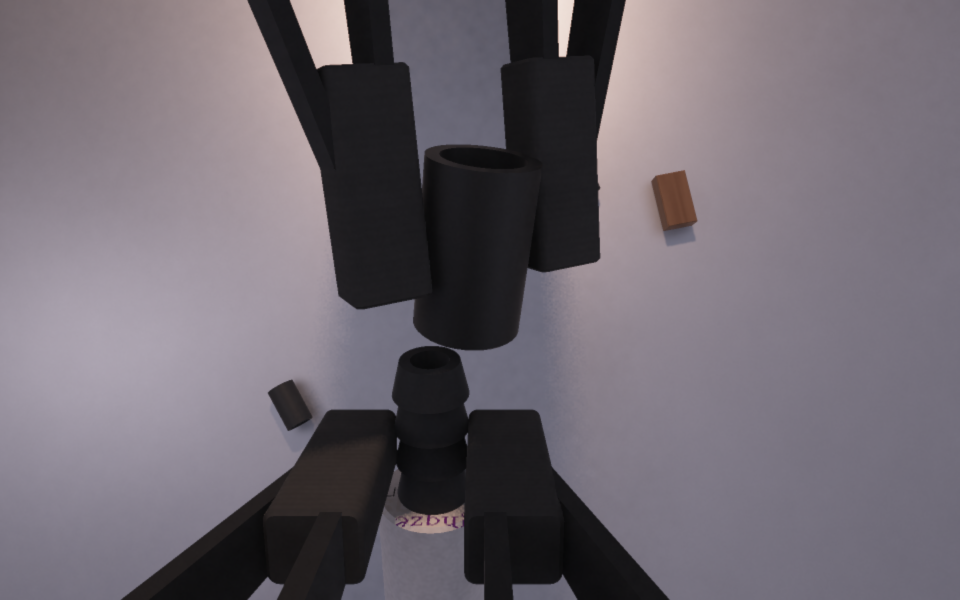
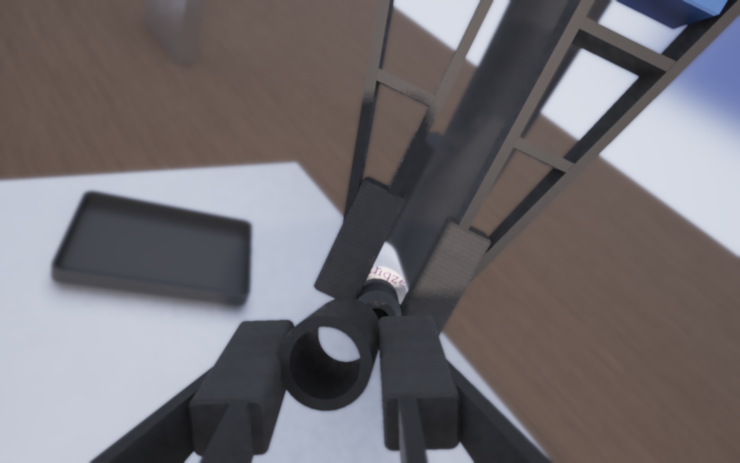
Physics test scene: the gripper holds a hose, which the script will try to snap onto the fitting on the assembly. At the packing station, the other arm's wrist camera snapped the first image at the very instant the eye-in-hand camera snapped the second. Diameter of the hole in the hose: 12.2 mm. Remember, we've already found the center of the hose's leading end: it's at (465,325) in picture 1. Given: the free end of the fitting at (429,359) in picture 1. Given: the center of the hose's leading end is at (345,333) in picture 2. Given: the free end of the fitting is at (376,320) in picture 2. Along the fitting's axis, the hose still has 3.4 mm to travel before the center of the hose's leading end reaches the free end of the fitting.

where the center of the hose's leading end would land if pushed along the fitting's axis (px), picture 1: (465,345)
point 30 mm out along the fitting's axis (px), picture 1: (422,155)
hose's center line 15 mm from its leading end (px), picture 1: (475,232)
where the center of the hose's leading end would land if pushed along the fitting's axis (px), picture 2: (346,329)

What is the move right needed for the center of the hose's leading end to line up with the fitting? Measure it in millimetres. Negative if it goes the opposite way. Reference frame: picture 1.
-6

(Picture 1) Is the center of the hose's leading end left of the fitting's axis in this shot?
no

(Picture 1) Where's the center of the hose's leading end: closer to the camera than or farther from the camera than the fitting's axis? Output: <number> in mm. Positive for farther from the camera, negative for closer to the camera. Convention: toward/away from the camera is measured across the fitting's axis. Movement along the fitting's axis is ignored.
5
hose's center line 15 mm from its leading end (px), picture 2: (334,349)

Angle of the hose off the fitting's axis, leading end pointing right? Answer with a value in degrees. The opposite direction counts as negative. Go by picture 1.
-5.8

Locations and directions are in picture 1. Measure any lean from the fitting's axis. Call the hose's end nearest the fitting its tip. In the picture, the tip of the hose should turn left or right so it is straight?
right

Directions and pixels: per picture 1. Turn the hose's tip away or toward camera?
toward

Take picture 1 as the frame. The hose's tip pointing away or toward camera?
away
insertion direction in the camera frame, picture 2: [0.01, -0.07, 1.00]
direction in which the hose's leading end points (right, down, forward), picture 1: [-0.10, 0.90, 0.42]
